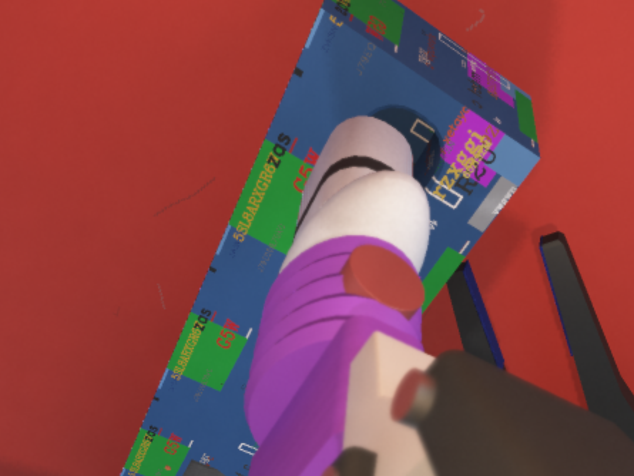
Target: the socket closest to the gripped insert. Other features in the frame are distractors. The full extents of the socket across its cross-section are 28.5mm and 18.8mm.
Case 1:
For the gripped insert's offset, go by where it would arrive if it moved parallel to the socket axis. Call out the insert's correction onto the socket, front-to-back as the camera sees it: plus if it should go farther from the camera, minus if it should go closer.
+4 mm
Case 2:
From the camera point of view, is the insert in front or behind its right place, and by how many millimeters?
In front, 4 mm
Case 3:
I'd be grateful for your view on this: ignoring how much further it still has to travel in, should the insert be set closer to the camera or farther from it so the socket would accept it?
farther
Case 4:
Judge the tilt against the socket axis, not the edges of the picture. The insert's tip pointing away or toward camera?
toward
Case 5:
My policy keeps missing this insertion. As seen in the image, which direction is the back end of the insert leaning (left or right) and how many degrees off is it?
Right, 2 degrees
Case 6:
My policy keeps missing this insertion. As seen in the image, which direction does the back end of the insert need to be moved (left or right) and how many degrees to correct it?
Left, 2 degrees
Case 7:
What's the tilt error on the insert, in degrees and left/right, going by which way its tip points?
2° left
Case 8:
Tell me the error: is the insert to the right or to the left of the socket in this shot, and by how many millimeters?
To the left, 6 millimeters
